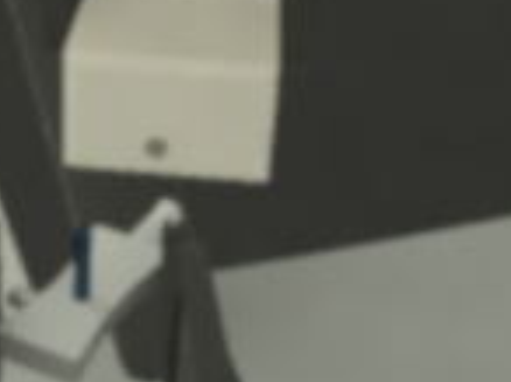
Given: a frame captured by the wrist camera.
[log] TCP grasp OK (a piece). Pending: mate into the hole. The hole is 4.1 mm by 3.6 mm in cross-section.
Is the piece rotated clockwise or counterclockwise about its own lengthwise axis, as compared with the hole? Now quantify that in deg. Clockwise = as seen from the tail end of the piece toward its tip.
Unclear from this view: probably between 9 deg clockwise and 29 deg counterclockwise. A closer look or another angle would help.
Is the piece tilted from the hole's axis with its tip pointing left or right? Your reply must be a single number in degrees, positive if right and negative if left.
+21
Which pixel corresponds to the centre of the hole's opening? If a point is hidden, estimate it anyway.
x=156, y=148
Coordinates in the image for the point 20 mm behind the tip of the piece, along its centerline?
x=101, y=285
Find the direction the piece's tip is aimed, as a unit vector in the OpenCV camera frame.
[0.51, -0.40, 0.76]
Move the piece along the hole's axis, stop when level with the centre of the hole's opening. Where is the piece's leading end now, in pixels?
x=179, y=146
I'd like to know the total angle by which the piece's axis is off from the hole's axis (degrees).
21
